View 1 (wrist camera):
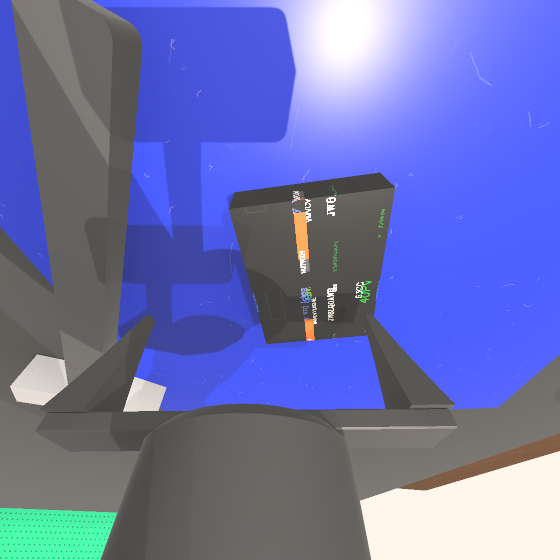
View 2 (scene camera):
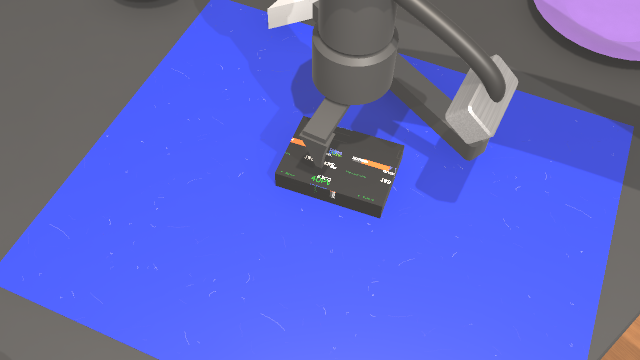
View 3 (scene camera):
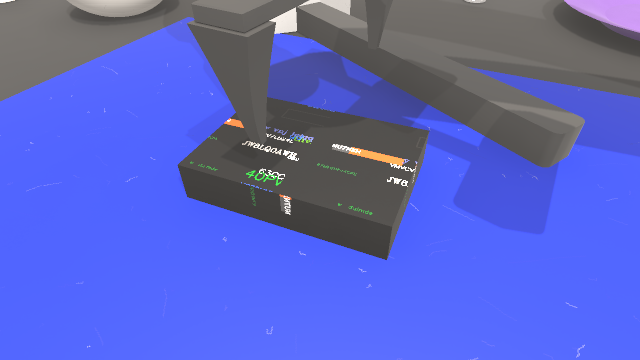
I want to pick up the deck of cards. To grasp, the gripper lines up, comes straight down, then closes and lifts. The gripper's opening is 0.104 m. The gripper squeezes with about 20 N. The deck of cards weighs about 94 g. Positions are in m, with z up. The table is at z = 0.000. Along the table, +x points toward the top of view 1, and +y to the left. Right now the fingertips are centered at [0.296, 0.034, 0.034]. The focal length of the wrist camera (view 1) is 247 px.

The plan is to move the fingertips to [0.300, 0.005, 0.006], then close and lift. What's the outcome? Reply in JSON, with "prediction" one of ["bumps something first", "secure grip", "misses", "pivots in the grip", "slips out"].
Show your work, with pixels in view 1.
Open fingertips: [219, 277] and [401, 275]
Their height above the table: 0.006 m
Way in: clear.
The fingers overlap it by 0.013 m from their tips.
Width at the pads: 0.067 m
Once gripped, the pads press on it about 5° from head-on.
Weight: about 94 g
Center of mass: [312, 274], 0.004 m horizontally from the middle of where it's gripped
The pads can hold that.
Answer: {"prediction": "secure grip"}
